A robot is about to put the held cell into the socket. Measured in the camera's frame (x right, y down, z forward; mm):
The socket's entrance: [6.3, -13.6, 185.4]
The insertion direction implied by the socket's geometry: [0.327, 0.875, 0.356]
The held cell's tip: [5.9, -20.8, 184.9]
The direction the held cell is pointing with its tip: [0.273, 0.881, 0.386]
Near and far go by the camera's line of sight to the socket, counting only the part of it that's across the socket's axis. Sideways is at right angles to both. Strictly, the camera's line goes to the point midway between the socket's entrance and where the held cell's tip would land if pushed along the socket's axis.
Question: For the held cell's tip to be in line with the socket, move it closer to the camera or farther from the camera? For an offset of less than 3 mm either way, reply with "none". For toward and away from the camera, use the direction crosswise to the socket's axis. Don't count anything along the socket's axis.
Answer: none
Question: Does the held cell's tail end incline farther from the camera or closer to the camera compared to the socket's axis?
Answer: Closer
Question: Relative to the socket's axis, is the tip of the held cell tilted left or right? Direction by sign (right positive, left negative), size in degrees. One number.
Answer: -3
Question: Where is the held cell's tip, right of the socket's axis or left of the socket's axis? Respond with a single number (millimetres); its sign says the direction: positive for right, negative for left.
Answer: 2
